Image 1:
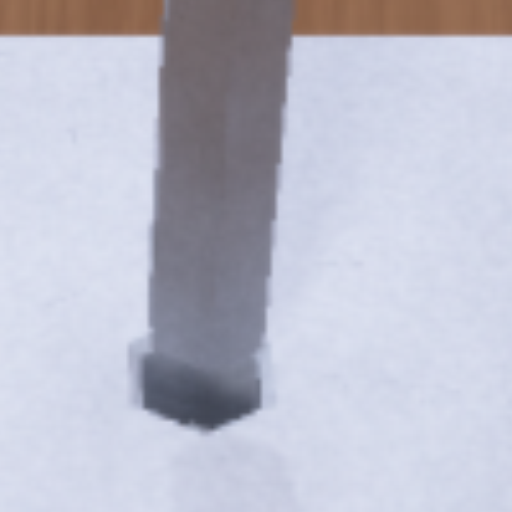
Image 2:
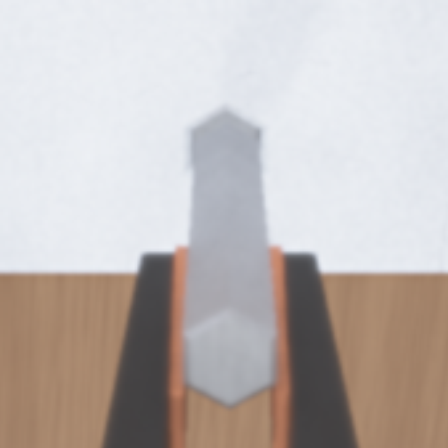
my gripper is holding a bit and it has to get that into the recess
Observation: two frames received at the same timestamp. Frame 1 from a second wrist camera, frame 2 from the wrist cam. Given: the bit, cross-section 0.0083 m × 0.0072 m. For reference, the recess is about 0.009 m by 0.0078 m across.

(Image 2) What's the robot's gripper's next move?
It's lined up and straight, so push it straight in.
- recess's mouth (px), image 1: (201, 373)
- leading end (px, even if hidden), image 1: (205, 330)
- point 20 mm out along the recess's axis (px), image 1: (216, 151)
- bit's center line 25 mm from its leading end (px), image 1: (225, 38)
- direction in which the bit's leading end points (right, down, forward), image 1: [0.00, 0.75, 0.67]
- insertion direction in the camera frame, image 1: [0.00, 0.75, 0.66]
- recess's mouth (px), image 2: (226, 149)
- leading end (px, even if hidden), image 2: (226, 158)
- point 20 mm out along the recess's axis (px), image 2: (226, 197)
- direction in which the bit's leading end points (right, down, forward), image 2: [0.00, -0.30, 0.95]
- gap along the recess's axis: 4.1 mm
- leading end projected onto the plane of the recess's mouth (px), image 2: (226, 149)
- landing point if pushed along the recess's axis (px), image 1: (202, 372)
